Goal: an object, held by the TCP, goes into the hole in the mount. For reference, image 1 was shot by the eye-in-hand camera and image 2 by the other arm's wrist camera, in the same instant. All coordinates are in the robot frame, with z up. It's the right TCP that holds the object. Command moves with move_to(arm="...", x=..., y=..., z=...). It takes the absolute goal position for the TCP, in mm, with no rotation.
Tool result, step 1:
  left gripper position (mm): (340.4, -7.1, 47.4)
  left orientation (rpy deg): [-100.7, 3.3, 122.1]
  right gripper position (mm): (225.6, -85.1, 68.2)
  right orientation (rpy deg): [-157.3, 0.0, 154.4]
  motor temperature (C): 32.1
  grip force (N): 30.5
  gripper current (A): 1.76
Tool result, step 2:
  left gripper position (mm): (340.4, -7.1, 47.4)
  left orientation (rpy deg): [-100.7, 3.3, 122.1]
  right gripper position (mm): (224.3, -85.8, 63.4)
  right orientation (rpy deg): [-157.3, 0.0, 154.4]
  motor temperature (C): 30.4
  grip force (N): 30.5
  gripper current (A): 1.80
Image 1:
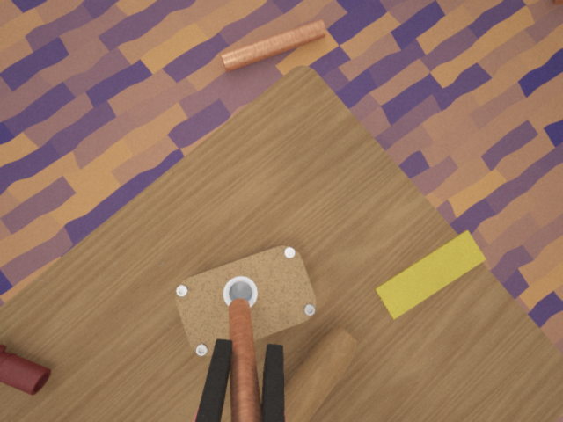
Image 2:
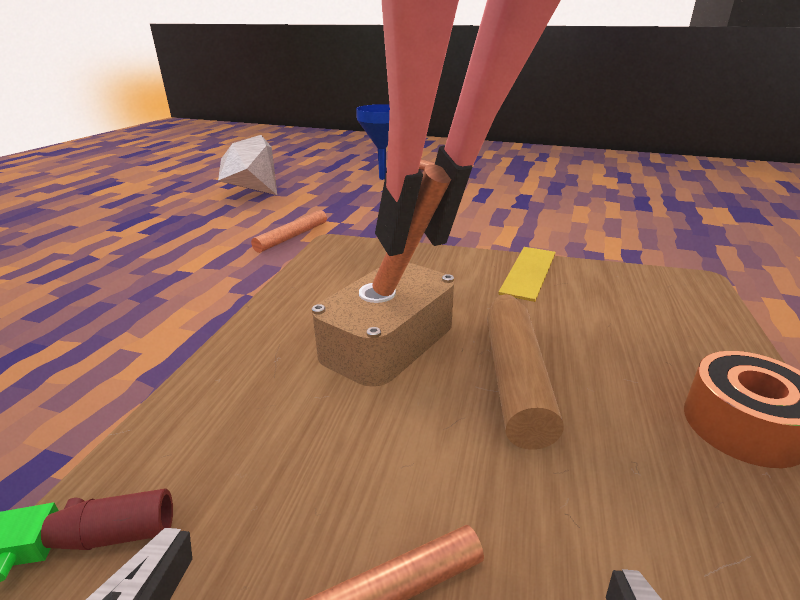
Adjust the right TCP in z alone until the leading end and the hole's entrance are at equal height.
move_to(arm="right", x=224.3, y=-85.8, z=58.4)
